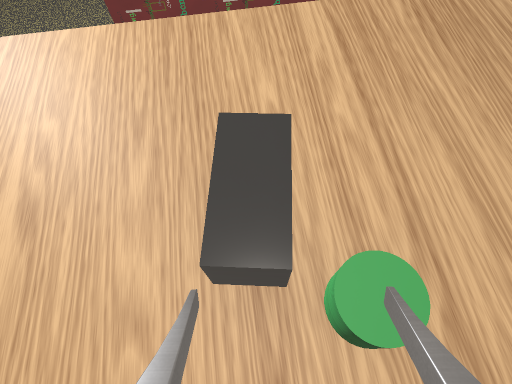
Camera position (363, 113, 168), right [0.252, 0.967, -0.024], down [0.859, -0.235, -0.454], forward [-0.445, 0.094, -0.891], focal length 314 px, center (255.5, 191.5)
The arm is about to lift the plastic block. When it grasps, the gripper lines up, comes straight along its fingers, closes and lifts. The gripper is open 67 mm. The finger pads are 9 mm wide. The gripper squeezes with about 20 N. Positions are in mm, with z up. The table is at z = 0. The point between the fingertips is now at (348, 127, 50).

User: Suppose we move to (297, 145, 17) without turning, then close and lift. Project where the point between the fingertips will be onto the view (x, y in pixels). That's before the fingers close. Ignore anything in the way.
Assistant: (289, 200)

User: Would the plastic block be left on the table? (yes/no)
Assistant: yes

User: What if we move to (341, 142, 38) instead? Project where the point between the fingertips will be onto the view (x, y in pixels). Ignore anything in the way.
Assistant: (319, 274)

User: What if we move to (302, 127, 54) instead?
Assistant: (258, 183)

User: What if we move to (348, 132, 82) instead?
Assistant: (317, 272)
